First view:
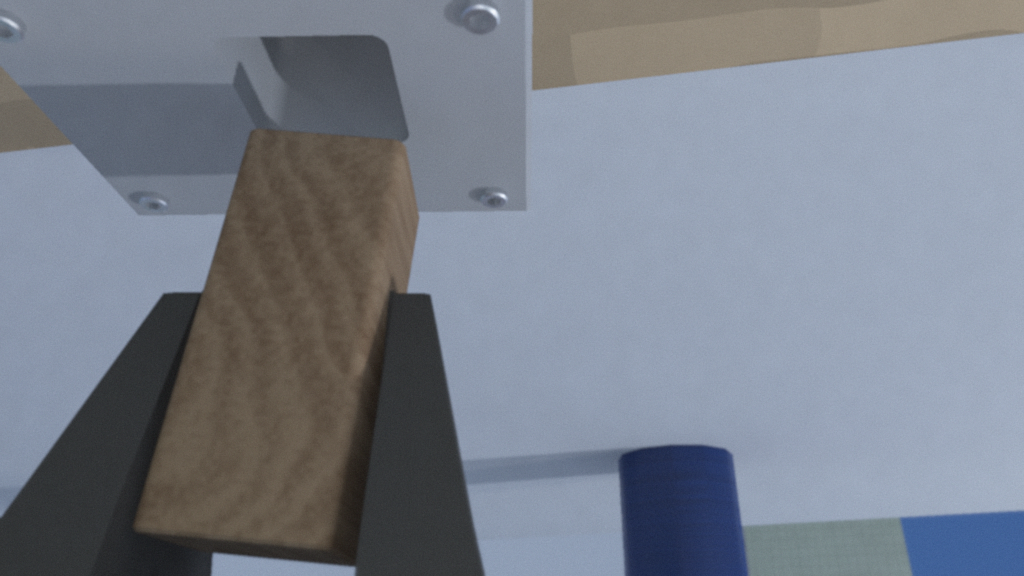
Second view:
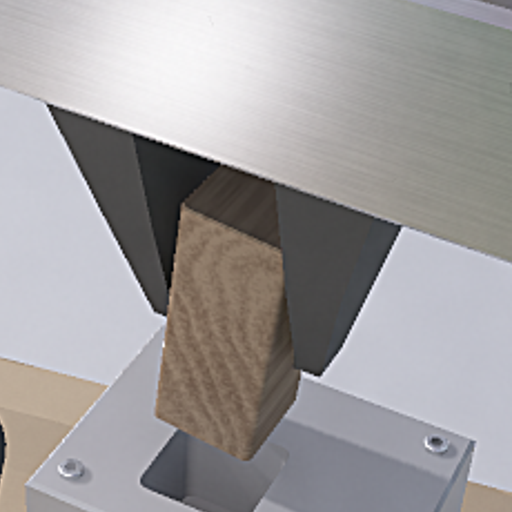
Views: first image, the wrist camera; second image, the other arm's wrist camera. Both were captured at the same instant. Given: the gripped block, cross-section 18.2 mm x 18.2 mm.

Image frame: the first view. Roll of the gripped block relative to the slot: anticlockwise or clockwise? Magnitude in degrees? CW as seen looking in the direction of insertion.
Clockwise, 2°
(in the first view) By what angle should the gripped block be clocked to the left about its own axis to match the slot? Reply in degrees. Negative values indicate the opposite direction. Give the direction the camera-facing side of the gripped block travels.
2
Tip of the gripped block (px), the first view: [341, 177]
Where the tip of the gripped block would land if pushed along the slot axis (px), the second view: [223, 438]
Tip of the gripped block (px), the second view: [225, 406]
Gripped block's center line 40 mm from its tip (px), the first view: [267, 504]
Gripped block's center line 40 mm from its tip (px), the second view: [258, 222]
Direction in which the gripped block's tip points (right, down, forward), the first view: [0.09, -0.90, 0.43]
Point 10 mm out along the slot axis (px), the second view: [218, 424]
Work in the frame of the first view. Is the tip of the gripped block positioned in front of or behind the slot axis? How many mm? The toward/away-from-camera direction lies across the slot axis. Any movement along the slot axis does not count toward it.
Behind, 6 mm
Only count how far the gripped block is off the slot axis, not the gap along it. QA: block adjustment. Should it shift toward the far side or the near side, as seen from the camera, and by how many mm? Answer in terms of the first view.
Near side, 6 mm
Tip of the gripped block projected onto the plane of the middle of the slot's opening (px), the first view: [346, 129]
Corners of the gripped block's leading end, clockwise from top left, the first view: [247, 125], [405, 138], [420, 220], [288, 209]
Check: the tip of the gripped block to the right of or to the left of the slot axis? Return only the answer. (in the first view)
Right
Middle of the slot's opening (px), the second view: [215, 467]
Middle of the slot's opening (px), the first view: [319, 95]
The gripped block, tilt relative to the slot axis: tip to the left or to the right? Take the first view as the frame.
Right
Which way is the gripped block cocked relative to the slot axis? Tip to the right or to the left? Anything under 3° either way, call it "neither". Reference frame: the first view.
Right
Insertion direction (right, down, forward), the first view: [0.00, -0.90, 0.43]
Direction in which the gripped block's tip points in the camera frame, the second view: [-0.12, 0.75, 0.65]
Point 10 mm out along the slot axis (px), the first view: [309, 164]
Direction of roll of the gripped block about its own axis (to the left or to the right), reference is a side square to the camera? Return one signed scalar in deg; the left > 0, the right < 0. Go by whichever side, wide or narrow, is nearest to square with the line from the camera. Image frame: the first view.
18
